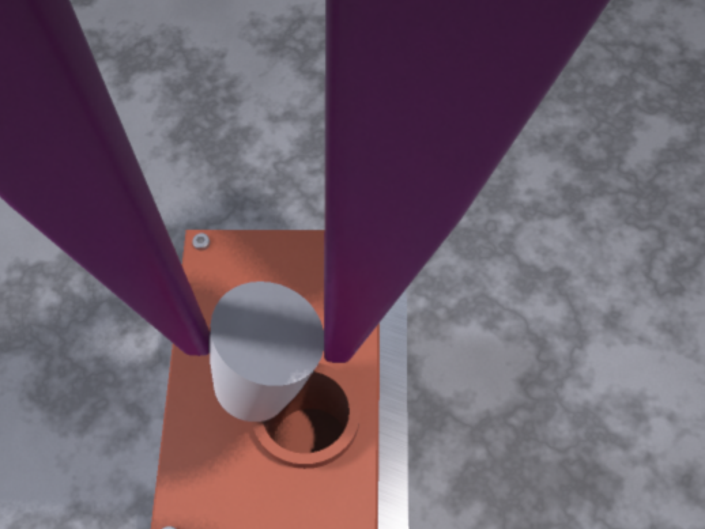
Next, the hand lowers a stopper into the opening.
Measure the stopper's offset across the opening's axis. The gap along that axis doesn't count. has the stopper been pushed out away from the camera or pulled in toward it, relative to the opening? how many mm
pushed out away from the camera, 8.2 mm
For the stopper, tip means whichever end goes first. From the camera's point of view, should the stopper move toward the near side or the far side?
Toward the near side.
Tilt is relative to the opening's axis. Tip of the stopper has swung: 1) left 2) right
1
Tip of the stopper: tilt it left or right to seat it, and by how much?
Right by 17°
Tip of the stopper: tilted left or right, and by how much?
Left by 17°
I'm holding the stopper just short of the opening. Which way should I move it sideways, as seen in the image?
Right.
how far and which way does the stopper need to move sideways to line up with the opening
11.3 mm right
